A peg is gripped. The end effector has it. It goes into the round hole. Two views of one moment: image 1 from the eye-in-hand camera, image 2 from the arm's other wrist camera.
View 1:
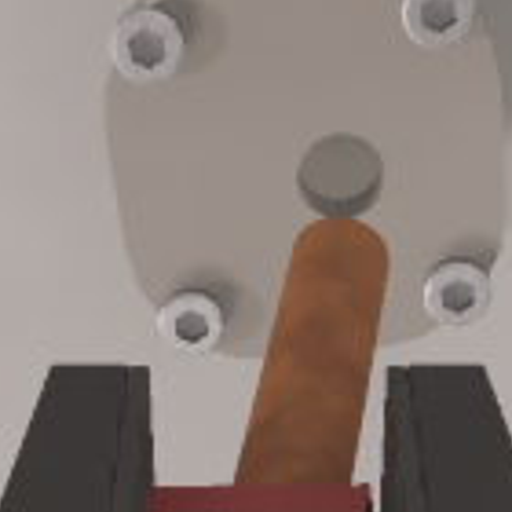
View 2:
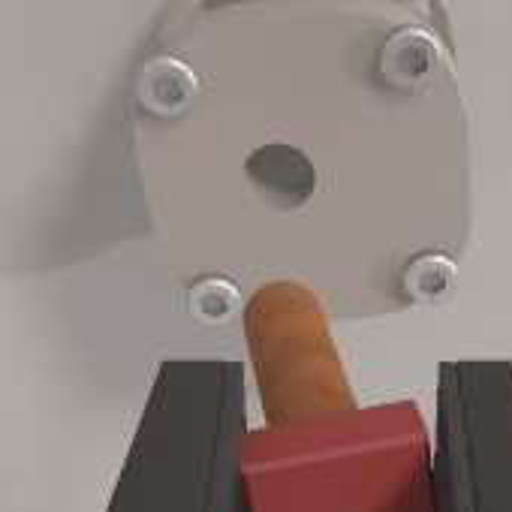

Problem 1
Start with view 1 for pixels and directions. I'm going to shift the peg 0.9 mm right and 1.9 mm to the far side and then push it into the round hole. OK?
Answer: No. Tilt the peg's rear end 10° right and 10° to the near side, pivoting on its tip. Then make that move, and push it straight in.
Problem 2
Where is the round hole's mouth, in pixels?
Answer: [341, 177]
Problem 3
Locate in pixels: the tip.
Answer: [340, 259]
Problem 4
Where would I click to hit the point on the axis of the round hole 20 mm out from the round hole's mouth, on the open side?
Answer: [350, 249]
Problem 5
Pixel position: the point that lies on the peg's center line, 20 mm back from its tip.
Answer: [309, 404]
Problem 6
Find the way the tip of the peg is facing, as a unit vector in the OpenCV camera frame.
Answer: [0.14, -0.68, 0.72]
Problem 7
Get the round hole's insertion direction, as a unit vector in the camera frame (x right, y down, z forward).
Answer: [-0.01, -0.53, 0.85]
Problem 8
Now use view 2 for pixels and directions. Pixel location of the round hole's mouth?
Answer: [278, 177]
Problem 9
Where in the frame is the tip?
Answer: [282, 318]
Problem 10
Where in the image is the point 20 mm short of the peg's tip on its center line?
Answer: [307, 400]
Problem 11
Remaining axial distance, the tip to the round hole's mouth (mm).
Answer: 27.0 mm
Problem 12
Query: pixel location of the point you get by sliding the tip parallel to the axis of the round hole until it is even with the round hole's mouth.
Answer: [289, 191]
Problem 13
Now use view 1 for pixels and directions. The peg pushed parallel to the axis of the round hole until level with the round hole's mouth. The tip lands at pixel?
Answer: [330, 159]
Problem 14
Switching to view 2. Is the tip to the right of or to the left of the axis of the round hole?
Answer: Right
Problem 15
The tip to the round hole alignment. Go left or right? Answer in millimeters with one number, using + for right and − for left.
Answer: -1.3
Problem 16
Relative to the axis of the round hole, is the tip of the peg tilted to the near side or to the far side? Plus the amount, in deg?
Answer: 12° to the far side
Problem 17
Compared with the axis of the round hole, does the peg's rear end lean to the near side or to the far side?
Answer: Near side
